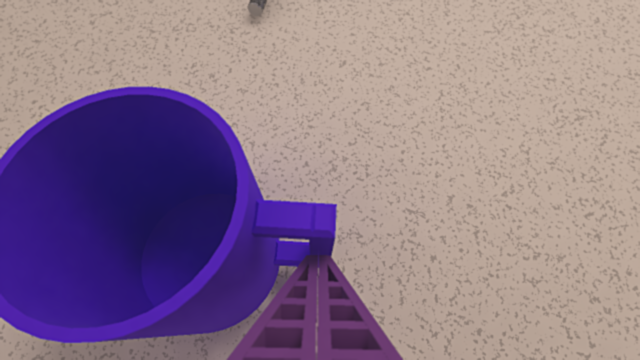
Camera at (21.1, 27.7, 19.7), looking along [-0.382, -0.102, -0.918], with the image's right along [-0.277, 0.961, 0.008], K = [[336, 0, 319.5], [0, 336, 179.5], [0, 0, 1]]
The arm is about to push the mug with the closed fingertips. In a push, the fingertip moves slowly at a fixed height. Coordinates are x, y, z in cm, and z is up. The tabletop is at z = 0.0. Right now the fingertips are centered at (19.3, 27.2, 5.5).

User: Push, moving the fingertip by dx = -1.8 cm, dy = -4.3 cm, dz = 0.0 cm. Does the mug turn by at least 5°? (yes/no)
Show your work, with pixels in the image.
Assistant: The push goes from (318, 273) to (236, 205).
In the image, it goes mostly left.
The center of mass is at (196, 239). Projected to the push's height, it's at (187, 233).
The push's line passes above the center of mass.
Pushing left, above the center of mass, turns it counterclockwise.
Answer: yes
